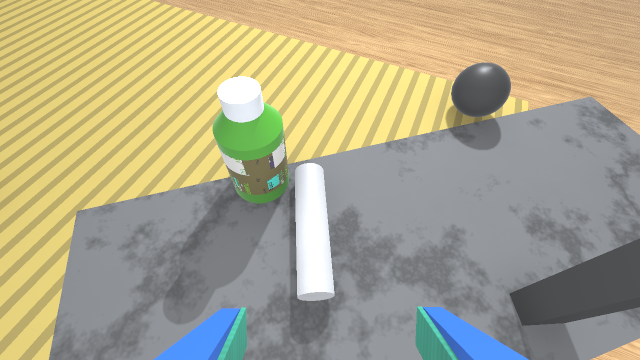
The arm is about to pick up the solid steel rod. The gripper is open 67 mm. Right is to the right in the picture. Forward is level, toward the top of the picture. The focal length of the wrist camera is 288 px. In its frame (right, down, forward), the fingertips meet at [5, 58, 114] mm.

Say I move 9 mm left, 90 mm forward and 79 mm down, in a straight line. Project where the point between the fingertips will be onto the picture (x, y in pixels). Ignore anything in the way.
[312, 215]

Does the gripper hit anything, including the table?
No.
